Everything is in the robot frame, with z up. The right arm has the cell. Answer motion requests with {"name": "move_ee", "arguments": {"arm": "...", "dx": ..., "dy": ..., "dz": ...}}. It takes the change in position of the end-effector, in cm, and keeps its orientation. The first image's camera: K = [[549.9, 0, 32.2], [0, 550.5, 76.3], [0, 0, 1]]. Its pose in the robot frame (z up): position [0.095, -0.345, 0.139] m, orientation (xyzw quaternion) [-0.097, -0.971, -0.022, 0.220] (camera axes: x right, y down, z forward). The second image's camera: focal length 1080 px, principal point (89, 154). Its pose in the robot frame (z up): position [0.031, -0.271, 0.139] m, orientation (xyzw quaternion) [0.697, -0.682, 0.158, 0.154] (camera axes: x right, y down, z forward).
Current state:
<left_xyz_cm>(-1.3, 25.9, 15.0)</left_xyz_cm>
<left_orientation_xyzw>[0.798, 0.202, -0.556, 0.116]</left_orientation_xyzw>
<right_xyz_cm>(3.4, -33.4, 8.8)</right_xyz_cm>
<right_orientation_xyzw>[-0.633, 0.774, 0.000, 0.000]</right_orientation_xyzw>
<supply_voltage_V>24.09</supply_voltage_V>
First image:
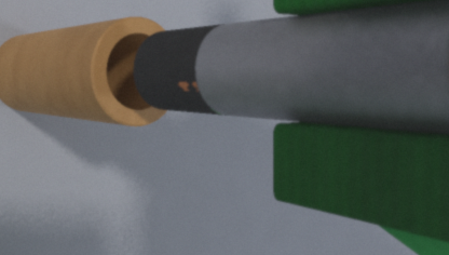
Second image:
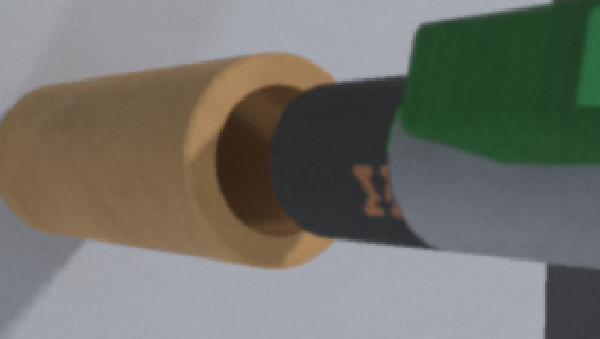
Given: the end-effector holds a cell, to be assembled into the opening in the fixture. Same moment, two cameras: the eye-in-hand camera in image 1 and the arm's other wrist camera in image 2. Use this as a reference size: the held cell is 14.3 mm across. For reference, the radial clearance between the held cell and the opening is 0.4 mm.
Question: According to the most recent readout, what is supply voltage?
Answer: 24.09 V

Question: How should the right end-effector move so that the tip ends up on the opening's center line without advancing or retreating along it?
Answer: {"name": "move_ee", "arguments": {"arm": "right", "dx": 0.0, "dy": 0.0, "dz": 0.0}}

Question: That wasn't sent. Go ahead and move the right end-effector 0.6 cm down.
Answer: {"name": "move_ee", "arguments": {"arm": "right", "dx": 0.0, "dy": 0.0, "dz": -0.6}}
